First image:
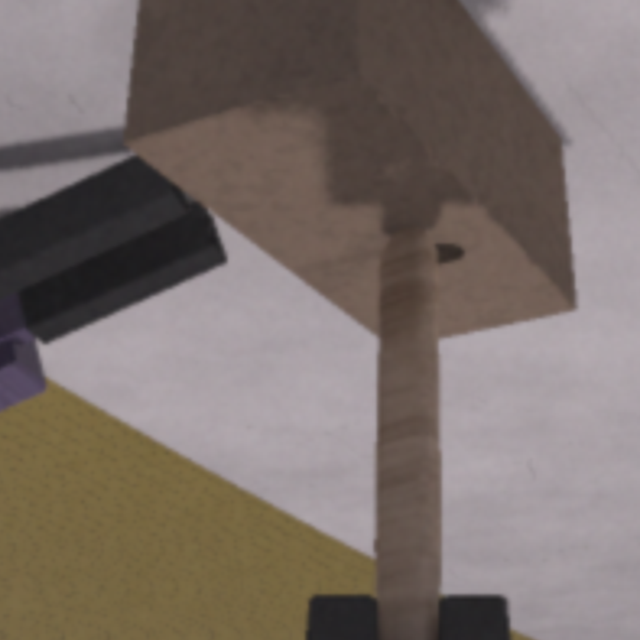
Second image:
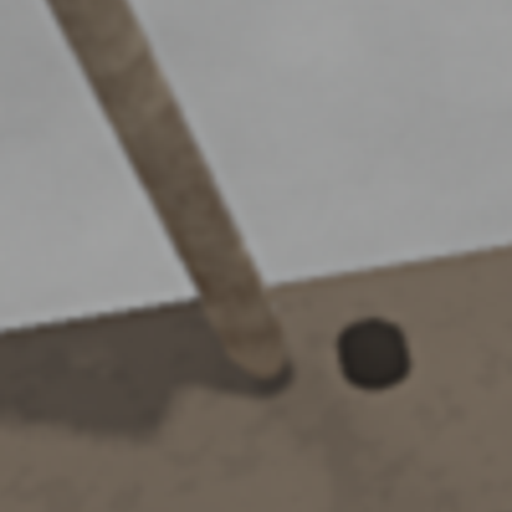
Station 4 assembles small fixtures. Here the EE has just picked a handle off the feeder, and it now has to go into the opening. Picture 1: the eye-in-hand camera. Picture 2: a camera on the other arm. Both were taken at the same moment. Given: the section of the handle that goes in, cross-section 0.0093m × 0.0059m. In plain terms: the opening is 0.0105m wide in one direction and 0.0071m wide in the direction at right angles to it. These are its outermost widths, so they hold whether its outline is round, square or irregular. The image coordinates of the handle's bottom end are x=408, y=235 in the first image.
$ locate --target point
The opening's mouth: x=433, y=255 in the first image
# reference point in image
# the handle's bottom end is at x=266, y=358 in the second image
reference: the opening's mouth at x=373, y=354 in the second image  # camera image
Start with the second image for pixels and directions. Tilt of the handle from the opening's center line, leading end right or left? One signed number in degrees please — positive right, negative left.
13

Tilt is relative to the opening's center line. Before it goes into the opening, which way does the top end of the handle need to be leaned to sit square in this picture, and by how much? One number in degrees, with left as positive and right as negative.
-13°

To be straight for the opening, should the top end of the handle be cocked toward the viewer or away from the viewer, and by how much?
Toward the viewer, 4°

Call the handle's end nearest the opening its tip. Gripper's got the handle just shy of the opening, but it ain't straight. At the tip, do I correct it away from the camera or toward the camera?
Away

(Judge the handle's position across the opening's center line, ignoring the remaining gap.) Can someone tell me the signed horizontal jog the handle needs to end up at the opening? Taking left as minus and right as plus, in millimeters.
+10.6 mm

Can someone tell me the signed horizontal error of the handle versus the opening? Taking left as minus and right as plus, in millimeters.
-10.6 mm
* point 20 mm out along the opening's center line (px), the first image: x=437, y=370
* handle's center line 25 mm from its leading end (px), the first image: x=408, y=369
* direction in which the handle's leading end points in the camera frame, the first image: [0.00, -0.73, 0.68]
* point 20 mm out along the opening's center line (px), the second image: x=355, y=203
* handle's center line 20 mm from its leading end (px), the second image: x=191, y=207
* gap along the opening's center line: 1.4 mm
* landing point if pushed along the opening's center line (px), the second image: x=268, y=368
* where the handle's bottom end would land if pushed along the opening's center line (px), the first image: x=408, y=227

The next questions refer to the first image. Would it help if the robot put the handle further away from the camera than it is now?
Yes
